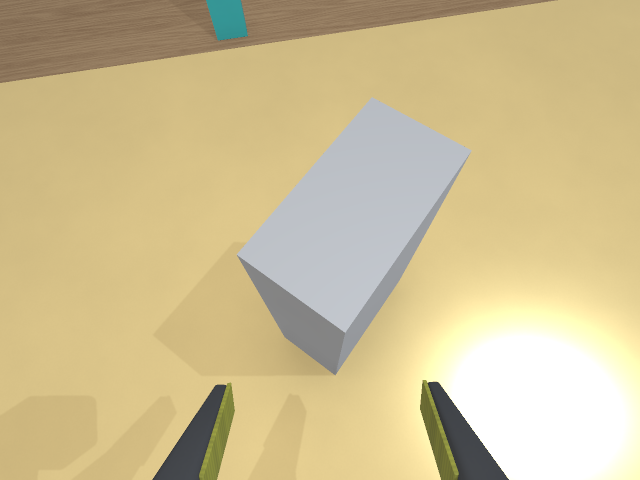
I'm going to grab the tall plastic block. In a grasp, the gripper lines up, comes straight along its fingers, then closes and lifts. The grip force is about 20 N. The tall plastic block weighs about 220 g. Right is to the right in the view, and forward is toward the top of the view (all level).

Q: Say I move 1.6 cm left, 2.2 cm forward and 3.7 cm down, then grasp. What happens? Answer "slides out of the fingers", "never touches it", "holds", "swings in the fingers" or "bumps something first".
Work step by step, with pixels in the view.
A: Open fingertips: [219, 342] and [358, 340]
Their height above the table: 4.8 cm
Way in: a finger hits the tall plastic block at [359, 332].
Answer: bumps something first
